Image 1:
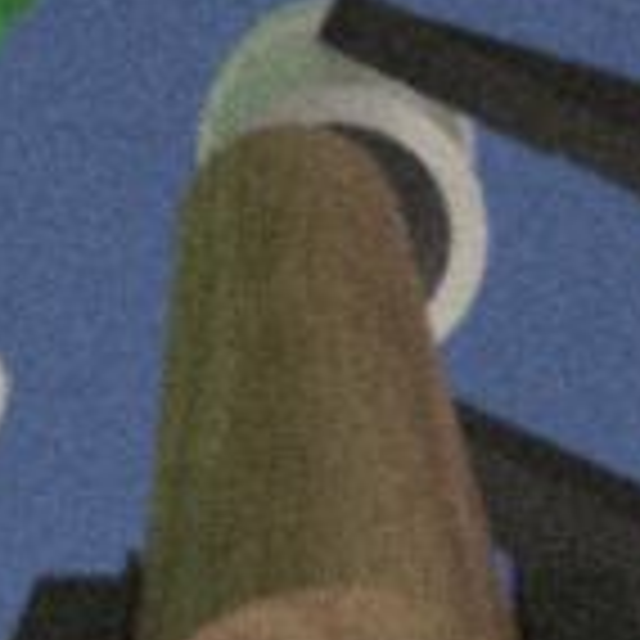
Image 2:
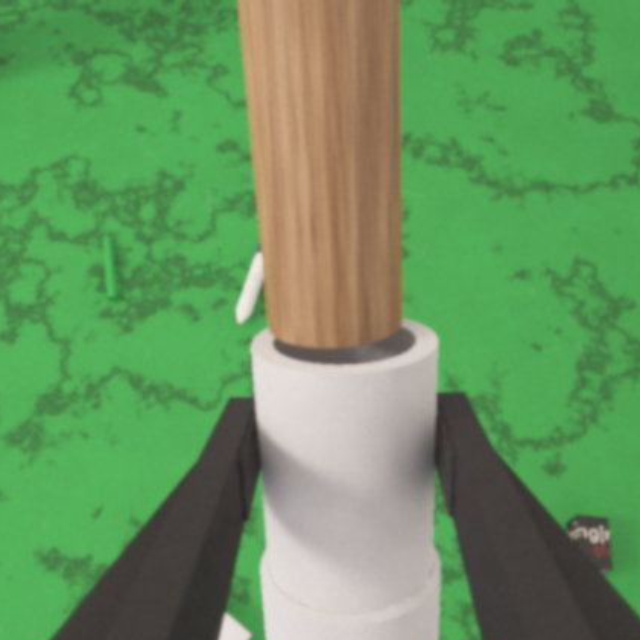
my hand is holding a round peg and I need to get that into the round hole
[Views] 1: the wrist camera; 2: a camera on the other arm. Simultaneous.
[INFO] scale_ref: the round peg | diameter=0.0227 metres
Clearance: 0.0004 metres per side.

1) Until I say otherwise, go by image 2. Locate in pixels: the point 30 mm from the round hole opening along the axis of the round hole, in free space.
(339,147)

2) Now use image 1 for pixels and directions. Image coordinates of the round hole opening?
(336,239)

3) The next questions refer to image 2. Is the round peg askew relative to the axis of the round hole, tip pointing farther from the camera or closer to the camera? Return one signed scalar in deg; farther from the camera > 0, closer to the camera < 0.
3

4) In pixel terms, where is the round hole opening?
(344,339)

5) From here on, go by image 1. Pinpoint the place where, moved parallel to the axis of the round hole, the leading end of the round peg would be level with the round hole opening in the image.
(289,232)

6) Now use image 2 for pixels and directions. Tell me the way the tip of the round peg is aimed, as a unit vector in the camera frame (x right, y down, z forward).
[0.05, 0.91, 0.41]

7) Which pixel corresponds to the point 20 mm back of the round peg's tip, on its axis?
(329,202)

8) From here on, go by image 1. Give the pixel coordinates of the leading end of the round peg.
(289,236)

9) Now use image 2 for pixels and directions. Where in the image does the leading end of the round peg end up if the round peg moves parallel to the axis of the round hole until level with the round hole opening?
(335,331)

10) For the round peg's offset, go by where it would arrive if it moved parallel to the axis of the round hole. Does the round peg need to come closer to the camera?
Yes.

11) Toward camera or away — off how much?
4.5 mm away from the camera.

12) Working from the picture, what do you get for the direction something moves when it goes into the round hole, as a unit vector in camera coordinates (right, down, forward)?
[0.03, 0.93, 0.36]

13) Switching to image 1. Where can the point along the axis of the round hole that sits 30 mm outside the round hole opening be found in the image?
(336,320)

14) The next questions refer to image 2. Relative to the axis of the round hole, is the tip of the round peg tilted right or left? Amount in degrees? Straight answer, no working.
1 degree right

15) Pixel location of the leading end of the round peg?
(335,322)

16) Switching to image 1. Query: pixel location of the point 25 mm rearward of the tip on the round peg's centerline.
(295,314)

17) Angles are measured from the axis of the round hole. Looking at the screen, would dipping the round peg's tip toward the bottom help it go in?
Yes

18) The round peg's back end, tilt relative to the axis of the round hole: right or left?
Right

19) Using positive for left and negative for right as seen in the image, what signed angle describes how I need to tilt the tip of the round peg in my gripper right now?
-2°
